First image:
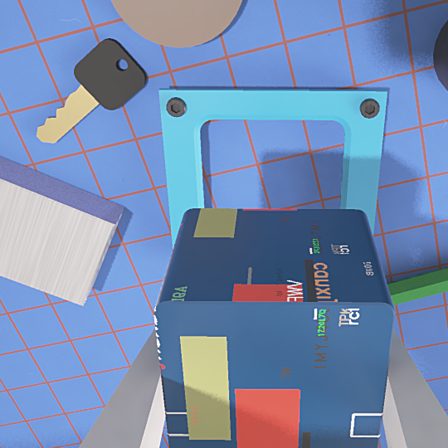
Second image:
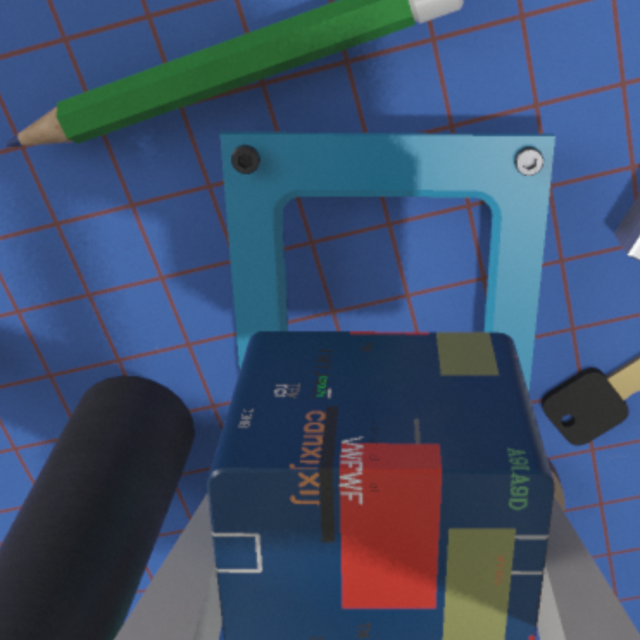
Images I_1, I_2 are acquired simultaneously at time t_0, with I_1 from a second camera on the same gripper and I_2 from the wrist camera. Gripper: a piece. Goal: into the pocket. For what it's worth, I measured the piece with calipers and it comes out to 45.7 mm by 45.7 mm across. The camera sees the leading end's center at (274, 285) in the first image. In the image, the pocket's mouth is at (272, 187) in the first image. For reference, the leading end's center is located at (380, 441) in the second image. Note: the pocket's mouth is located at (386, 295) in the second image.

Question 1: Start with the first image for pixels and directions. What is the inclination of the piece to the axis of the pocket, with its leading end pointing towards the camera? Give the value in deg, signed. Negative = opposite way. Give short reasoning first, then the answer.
If it were straight, the piece would be seen about 34° from end-on
It's seen about 34° from end-on
Its back end leans 34 - 34 = 0°
Answer: 0
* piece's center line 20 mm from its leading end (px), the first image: (274, 333)
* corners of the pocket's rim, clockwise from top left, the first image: (198, 120), (346, 121), (337, 248), (205, 247)
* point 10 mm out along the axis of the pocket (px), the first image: (271, 200)
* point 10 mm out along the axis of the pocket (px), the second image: (386, 313)
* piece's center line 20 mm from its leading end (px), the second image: (380, 512)
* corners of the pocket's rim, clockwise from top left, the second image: (280, 197), (494, 198), (481, 382), (290, 381)
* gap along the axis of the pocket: 62.1 mm
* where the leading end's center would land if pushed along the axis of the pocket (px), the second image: (381, 296)
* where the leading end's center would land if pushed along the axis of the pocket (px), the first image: (275, 186)
